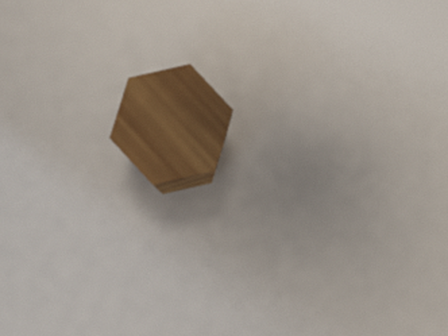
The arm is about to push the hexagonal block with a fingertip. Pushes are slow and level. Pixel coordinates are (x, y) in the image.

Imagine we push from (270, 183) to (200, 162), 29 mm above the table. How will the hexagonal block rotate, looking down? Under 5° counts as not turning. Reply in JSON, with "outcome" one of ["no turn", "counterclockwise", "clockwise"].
{"outcome": "clockwise"}
